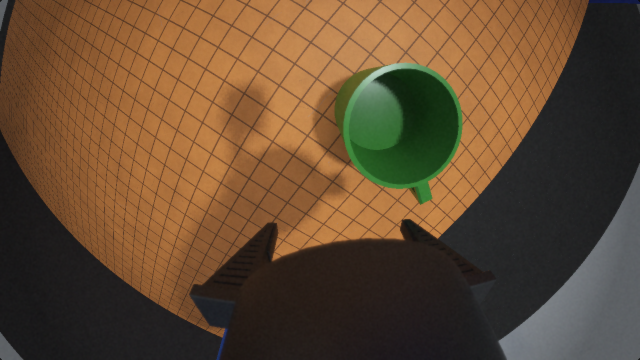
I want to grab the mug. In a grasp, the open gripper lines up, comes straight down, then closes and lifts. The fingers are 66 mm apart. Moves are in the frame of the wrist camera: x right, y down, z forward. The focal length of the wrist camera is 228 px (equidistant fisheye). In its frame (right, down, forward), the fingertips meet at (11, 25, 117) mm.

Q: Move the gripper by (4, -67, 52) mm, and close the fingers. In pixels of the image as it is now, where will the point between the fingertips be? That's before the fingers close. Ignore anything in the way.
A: (339, 124)

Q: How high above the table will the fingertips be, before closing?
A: 49 mm

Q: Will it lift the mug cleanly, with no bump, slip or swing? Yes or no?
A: Yes

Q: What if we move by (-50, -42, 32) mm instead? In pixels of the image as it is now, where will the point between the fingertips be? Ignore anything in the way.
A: (261, 154)

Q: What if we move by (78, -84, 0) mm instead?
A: (459, 86)
